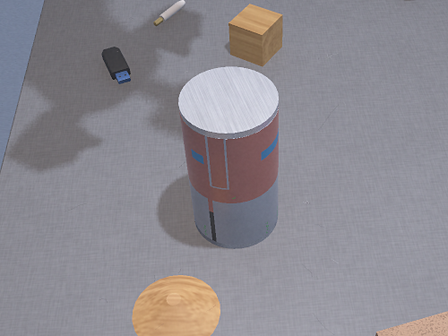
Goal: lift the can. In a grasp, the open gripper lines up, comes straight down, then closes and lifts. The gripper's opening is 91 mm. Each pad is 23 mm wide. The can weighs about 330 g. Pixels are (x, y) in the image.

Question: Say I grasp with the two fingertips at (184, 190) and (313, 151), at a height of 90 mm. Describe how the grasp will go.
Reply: It slips out as the fingers close.
